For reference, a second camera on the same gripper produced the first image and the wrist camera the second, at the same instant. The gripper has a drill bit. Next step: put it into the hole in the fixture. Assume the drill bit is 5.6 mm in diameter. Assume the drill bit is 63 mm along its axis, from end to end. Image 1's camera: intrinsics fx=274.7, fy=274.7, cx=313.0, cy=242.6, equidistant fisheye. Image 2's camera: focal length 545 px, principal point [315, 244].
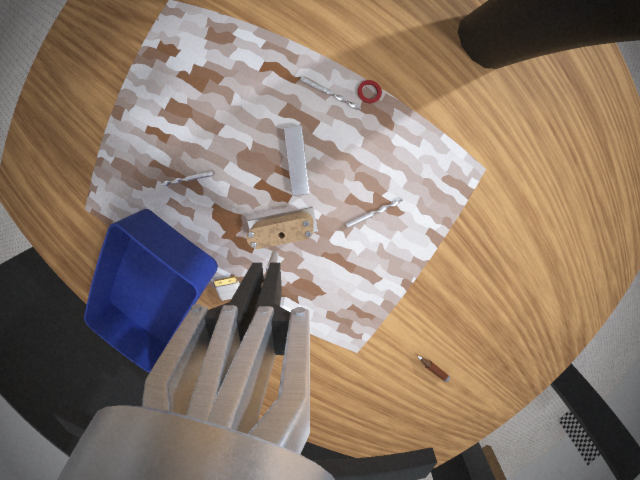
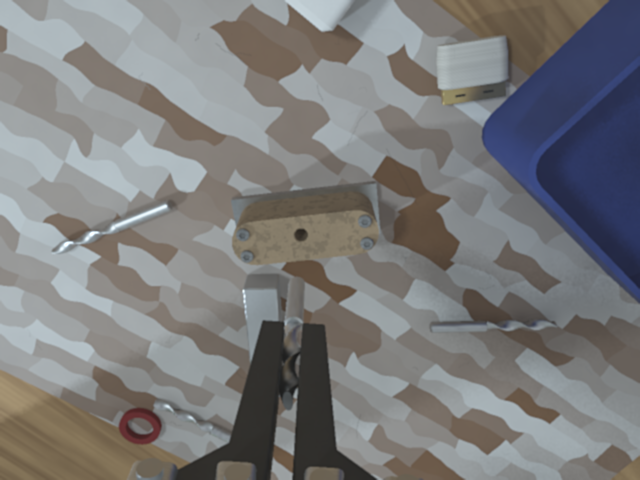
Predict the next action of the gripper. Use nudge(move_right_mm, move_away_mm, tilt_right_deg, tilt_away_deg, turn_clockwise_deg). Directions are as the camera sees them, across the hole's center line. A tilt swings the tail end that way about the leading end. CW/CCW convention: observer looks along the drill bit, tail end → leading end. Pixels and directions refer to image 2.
nudge(0.0, 0.0, 0, 1, 0)
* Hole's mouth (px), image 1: [281, 235]
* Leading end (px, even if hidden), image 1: [275, 253]
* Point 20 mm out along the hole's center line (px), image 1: [278, 243]
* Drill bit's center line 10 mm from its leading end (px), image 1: [273, 259]
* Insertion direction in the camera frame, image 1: [-0.01, -0.33, 0.94]
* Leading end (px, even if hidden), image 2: [296, 283]
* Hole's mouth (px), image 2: [301, 235]
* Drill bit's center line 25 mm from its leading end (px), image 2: [294, 320]
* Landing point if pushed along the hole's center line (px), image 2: [301, 235]
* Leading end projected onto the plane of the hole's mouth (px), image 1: [281, 235]

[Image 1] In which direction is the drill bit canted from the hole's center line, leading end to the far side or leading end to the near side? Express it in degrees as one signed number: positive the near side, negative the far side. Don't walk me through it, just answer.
1
